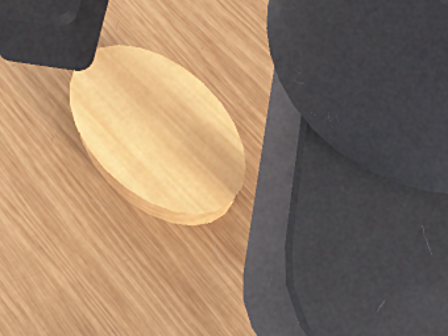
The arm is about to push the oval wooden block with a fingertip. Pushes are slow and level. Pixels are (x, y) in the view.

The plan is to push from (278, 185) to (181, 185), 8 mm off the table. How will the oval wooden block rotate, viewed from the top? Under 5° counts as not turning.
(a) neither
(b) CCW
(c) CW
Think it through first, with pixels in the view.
In the view, it goes mostly left.
The center of mass is at (155, 134).
The push's line passes below the center of mass.
Pushing left, below the center of mass, turns it clockwise.
Answer: c
